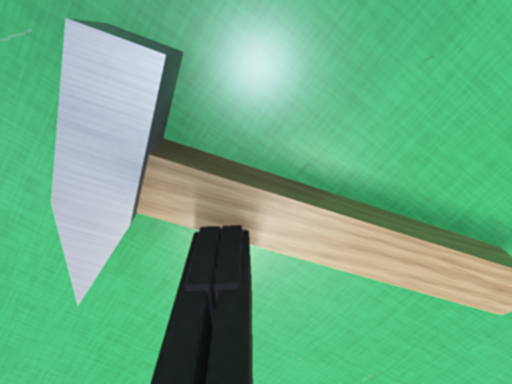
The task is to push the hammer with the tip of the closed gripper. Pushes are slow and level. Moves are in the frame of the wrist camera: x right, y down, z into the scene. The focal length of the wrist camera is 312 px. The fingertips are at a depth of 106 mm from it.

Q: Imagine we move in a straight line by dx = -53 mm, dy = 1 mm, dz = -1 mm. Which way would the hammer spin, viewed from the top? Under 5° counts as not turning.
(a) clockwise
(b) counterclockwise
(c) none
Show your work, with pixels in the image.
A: The push goes from (224, 257) to (68, 259).
In the image, it goes mostly left.
The center of mass is at (139, 166). Projected to the push's height, it's at (131, 175).
The push's line passes below the center of mass.
Pushing left, below the center of mass, turns it clockwise.
Answer: a
